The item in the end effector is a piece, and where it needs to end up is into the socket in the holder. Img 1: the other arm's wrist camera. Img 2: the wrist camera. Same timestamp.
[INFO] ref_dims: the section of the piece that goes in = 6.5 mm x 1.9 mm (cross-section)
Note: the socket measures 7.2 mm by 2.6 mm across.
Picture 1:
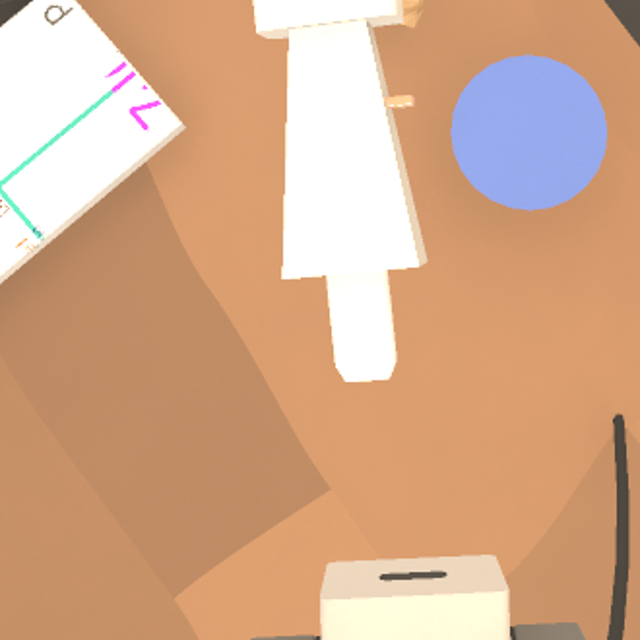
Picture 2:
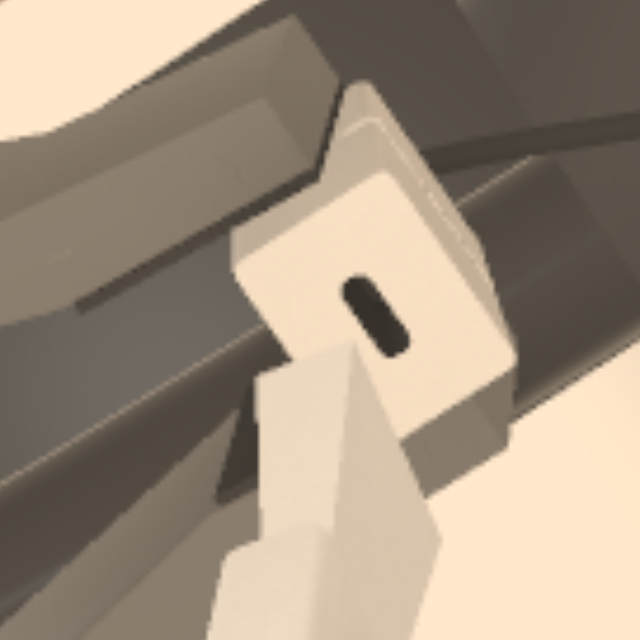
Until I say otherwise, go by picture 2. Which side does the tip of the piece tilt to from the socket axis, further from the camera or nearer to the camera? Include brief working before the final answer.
Tip at (358, 386)
30 mm back along its center line: (332, 597)
If it were straight, that would be at (391, 602)
The difference has a component of 13.2 px nearer to the camera
At about 16.77 px/mm, that's 13.2 / 16.77 = 0.8 mm
Its tail end leans asin(0.8 / 30) = 2° that way, so its tip points further from the camera
Answer: further

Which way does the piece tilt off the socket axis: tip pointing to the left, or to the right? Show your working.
Tip at (358, 386)
30 mm back along its center line: (332, 597)
If it were straight, that would be at (391, 602)
The difference has a component of 57.6 px to the left
At about 18.14 px/mm, that's 57.6 / 18.14 = 3.2 mm
Its tail end leans asin(3.2 / 30) = 6° that way, so its tip points to the right
Answer: right

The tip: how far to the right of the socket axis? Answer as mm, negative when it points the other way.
-2.0

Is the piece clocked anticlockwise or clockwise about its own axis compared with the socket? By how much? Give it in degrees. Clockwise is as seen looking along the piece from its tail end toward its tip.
10° clockwise

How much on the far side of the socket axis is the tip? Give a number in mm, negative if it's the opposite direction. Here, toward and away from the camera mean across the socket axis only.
-3.5
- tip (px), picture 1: (367, 379)
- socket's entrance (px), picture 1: (413, 575)
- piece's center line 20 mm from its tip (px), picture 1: (348, 189)
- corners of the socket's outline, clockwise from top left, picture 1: (378, 574), (446, 570), (447, 577), (378, 580)
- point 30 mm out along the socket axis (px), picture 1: (402, 288)
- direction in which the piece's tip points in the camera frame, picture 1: [0.10, 0.99, 0.04]
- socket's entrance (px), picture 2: (375, 315)
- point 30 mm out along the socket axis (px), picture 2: (407, 490)
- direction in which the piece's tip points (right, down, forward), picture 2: [0.06, -0.18, 0.98]
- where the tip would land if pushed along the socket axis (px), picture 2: (342, 277)
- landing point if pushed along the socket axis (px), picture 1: (374, 578)

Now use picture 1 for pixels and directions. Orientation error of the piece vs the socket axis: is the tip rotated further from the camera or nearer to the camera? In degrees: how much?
5° further

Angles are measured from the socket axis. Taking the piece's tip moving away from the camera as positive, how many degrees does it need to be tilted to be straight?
-5°

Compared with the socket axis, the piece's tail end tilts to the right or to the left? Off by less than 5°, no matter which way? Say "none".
none

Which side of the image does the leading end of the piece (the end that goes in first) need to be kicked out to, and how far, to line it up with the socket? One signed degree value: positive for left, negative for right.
4°
